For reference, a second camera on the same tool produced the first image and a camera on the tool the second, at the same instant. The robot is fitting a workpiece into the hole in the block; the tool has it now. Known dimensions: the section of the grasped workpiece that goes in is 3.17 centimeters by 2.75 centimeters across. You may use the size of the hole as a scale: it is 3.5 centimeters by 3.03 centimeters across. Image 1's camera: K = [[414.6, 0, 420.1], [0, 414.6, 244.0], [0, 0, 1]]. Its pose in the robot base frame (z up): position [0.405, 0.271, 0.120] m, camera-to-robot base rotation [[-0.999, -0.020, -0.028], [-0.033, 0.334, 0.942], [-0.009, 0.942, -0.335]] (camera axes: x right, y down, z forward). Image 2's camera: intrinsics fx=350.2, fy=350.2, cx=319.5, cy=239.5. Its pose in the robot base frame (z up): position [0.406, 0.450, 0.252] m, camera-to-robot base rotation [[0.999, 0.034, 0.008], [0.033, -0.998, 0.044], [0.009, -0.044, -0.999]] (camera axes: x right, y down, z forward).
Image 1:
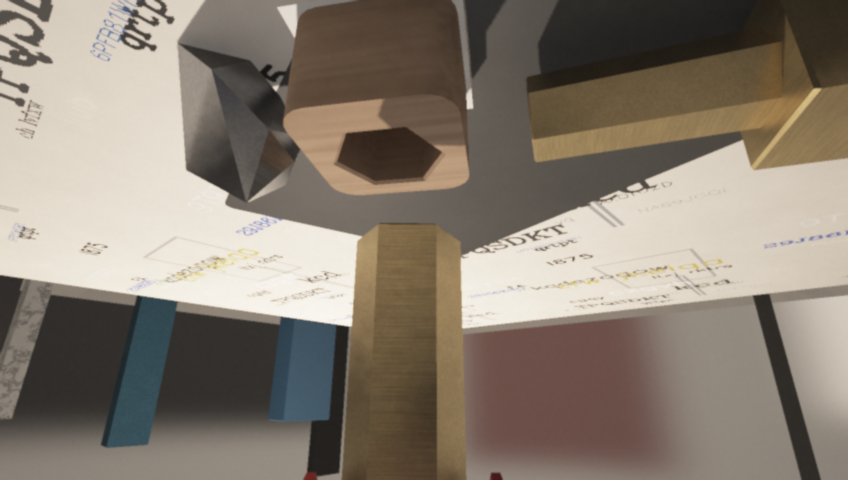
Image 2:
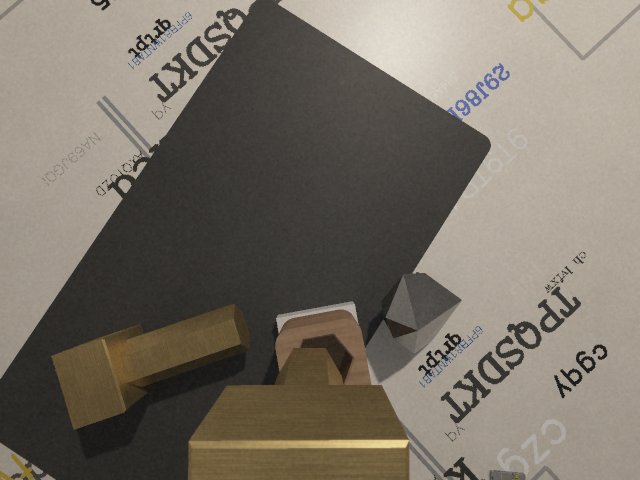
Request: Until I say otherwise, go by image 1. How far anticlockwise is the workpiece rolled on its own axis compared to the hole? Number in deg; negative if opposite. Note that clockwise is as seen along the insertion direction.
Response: -10
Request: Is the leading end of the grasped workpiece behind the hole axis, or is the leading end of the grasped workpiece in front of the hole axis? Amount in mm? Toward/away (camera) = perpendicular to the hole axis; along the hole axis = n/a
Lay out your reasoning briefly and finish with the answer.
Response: Image 1: tip at [408, 239], hole at [388, 159]
Image 2: tip at [309, 375], hole at [322, 364]
Let g be the gap along the axis, d the offset away from image 1's camera, and s the offset to the right in image 1
s ≈ 7.2 mm
In image 1 it looks 23.7 mm out along the axis: 0.86 g + 0.51 d - 0.02 s = 23.7
In image 2 it looks 4.8 mm out along the axis: 0.29 g - 0.95 d - 0.11 s = 4.8
Solving: g = 26.4 mm, d = 2.2 mm
So: 2.2 mm behind
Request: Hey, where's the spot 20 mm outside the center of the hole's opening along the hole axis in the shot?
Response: [386, 216]
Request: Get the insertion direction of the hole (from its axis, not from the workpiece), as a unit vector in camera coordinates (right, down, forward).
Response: [0.01, -0.94, 0.33]
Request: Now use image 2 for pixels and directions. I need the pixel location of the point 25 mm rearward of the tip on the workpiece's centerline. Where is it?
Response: [308, 395]
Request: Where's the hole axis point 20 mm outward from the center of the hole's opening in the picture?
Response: [323, 376]
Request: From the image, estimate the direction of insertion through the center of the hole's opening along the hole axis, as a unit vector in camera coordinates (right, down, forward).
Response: [-0.01, 0.04, 1.00]
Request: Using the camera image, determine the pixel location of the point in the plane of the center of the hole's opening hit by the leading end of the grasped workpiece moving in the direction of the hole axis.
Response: [310, 359]
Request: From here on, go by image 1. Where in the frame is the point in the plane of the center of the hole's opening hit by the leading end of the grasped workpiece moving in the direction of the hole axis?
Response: [410, 164]
